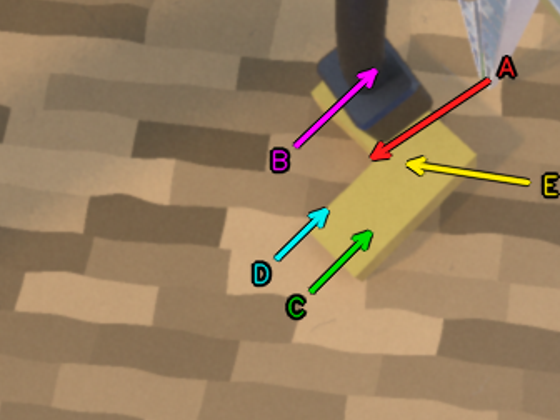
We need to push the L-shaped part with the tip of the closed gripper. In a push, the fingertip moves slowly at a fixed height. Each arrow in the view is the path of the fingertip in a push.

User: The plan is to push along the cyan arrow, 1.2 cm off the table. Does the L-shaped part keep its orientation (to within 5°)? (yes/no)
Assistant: yes
